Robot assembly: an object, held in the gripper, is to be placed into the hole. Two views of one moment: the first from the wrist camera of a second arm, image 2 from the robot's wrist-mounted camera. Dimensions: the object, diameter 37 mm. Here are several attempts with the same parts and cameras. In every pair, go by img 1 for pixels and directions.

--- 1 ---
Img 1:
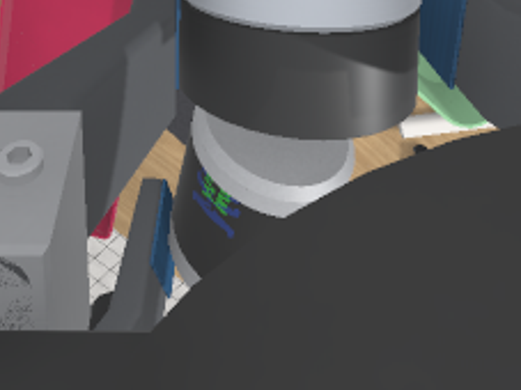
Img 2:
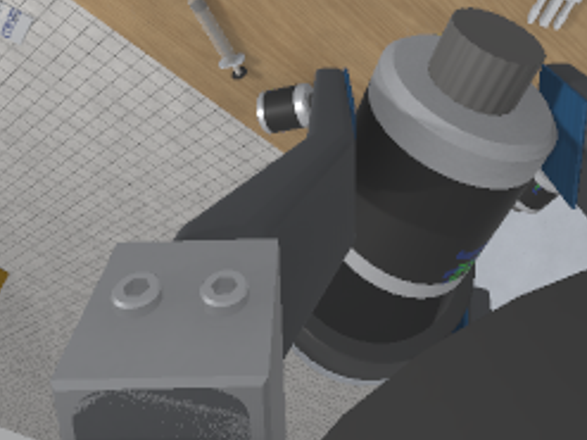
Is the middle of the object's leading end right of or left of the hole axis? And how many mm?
Left, 3 mm

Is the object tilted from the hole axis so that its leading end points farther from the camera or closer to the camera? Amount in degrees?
Closer, 17°

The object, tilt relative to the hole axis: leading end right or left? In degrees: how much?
Right, 12°

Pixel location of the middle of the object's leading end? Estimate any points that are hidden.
(275, 120)

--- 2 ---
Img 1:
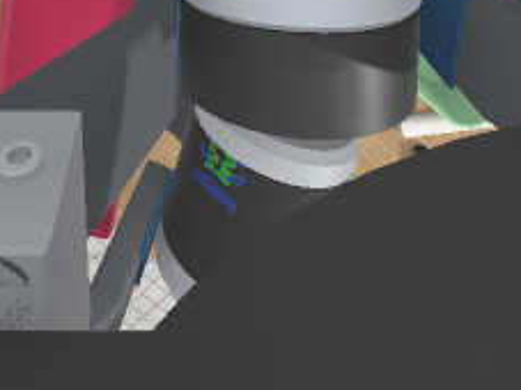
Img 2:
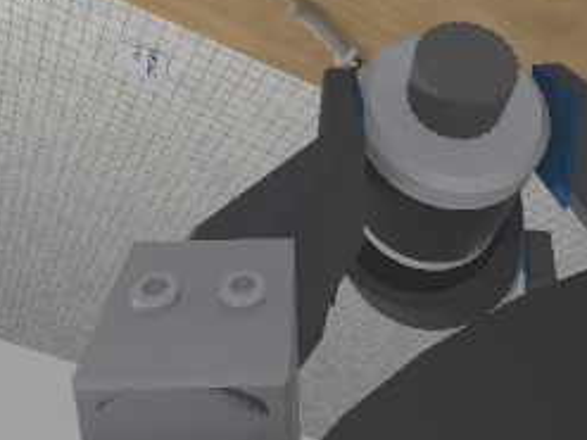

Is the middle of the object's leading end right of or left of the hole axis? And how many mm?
Left, 2 mm

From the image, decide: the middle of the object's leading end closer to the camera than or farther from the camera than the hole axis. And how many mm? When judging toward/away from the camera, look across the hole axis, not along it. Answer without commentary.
Closer, 1 mm

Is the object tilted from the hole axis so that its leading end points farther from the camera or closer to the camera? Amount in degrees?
0°

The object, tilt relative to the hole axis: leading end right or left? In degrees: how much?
Right, 16°

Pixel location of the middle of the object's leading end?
(281, 101)

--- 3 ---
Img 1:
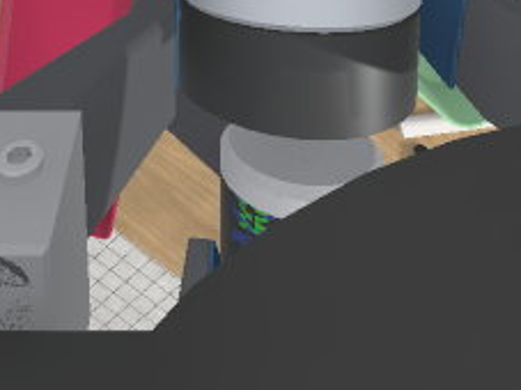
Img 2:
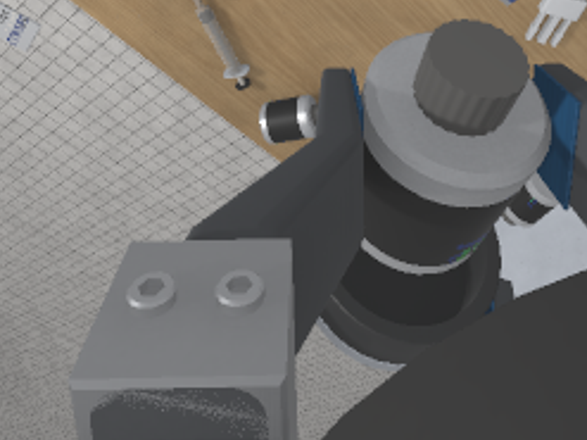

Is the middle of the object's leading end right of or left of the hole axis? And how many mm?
Right, 2 mm

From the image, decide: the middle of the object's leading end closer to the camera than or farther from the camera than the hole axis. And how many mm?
Farther, 2 mm

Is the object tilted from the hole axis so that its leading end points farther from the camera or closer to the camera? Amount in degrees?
0°

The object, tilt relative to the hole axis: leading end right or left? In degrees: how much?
0°

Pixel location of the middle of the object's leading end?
(299, 140)

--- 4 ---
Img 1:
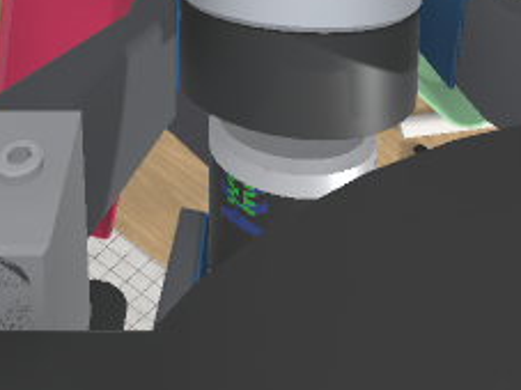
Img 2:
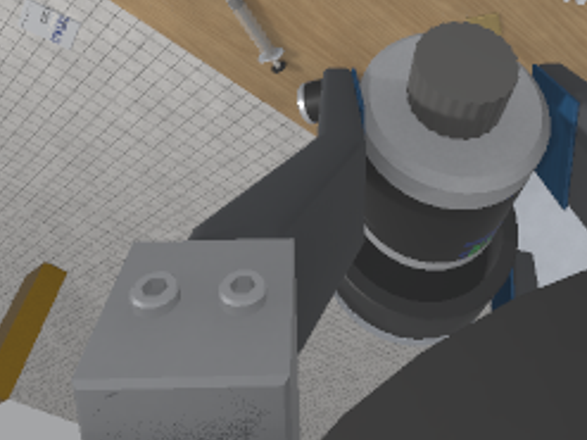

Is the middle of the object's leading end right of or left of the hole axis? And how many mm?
0 mm

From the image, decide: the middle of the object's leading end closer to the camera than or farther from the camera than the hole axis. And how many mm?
0 mm

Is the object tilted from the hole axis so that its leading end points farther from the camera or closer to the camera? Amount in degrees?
0°

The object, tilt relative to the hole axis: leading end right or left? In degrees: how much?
0°

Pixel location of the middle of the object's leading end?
(290, 116)

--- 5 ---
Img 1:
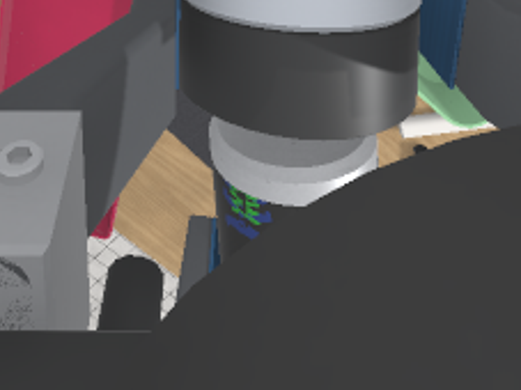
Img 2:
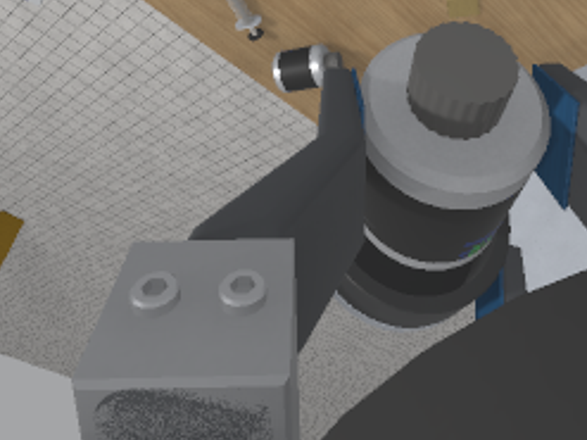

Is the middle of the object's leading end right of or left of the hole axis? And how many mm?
0 mm

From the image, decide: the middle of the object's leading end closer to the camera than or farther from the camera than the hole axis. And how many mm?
Closer, 1 mm

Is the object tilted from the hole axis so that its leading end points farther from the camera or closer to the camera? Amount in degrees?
Closer, 4°

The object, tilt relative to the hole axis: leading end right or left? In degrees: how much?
Left, 5°

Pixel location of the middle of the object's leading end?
(289, 119)

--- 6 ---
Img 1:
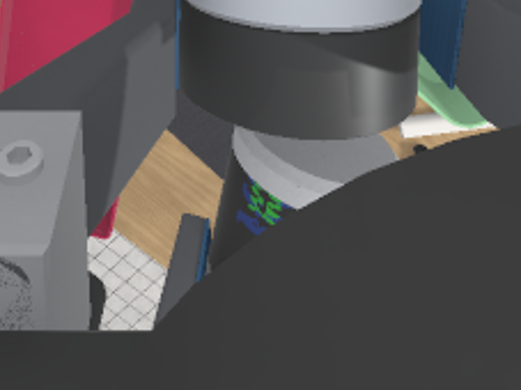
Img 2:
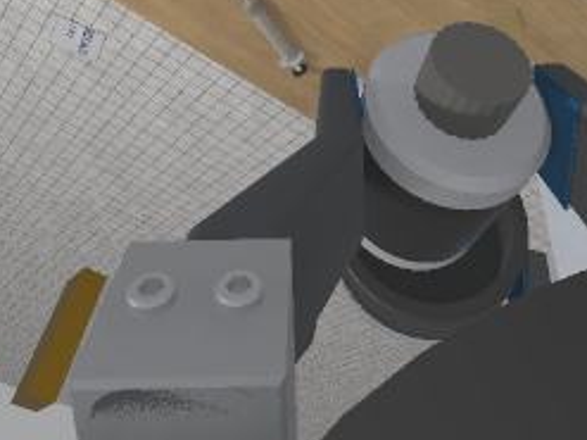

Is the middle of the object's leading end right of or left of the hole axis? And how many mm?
Right, 6 mm

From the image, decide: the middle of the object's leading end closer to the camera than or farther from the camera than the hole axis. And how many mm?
0 mm

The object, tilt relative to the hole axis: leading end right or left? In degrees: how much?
Right, 10°

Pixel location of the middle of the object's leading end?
(318, 133)
